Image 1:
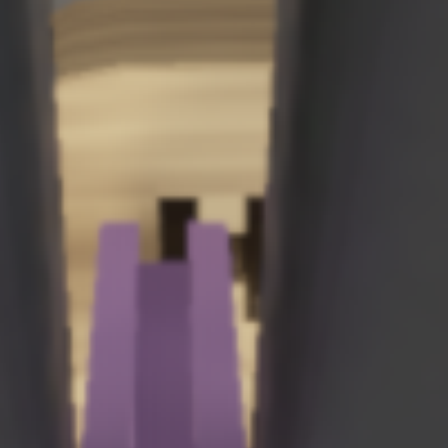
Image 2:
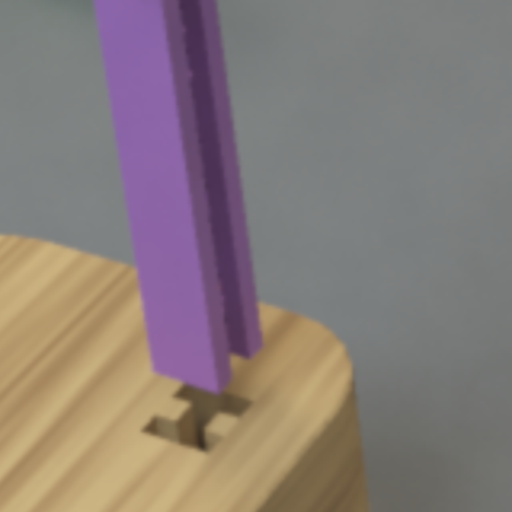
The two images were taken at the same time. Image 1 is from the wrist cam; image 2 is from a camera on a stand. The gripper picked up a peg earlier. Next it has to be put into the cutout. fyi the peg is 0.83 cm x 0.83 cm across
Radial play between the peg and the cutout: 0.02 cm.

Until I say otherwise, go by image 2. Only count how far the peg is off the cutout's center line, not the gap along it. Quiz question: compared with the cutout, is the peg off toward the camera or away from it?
Away from it
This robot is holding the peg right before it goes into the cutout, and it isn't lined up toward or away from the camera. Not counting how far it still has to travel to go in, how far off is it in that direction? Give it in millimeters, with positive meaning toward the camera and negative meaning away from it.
-4 mm
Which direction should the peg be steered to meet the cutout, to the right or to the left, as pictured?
It should be steered to the left.
